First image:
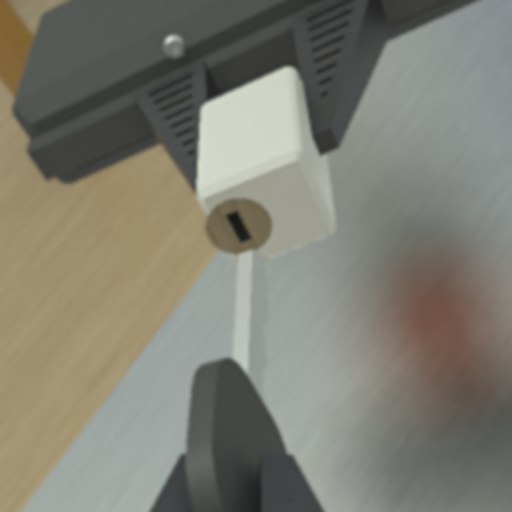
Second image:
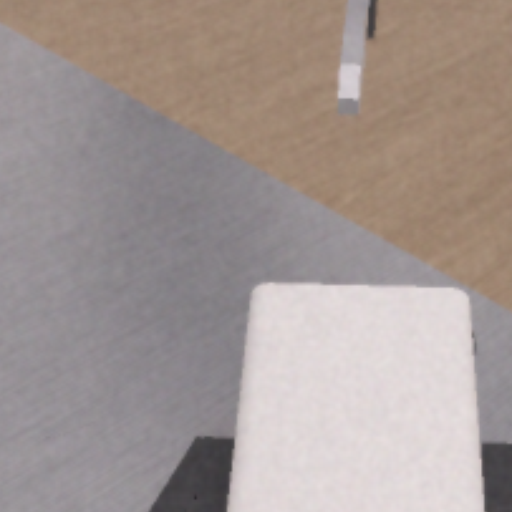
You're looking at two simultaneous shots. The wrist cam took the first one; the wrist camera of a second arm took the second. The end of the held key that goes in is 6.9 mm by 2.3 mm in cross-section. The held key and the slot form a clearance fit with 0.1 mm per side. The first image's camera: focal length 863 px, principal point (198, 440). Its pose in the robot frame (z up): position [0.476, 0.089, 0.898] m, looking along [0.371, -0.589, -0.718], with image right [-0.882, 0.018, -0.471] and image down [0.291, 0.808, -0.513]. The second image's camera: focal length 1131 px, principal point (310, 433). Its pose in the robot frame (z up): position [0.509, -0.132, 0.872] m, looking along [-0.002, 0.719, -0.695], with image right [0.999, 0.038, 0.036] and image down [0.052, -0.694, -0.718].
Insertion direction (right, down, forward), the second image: [-0.04, 0.76, -0.65]

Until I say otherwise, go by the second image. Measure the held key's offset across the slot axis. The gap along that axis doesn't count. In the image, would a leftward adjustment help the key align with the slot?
No

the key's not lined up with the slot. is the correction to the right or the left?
to the right

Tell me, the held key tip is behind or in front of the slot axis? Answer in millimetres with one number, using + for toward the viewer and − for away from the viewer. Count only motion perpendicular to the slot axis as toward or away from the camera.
11.4
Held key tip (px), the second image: (348, 106)
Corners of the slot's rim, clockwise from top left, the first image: (224, 214), (237, 209), (252, 238), (240, 243)
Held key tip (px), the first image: (254, 256)
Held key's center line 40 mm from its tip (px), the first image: (247, 451)
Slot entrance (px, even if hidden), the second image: (414, 349)
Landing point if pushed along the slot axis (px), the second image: (342, 266)
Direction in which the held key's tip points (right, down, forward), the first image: [0.06, -0.76, 0.64]
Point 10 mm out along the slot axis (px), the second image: (412, 284)

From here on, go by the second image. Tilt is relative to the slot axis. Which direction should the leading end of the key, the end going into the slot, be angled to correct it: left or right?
right

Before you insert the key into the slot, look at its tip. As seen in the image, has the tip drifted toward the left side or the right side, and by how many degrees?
The left side, 2.3 degrees
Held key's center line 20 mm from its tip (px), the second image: (358, 14)
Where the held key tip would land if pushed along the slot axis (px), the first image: (252, 164)
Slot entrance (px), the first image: (238, 226)
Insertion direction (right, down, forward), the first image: [0.03, -0.75, 0.66]
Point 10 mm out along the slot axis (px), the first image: (238, 259)
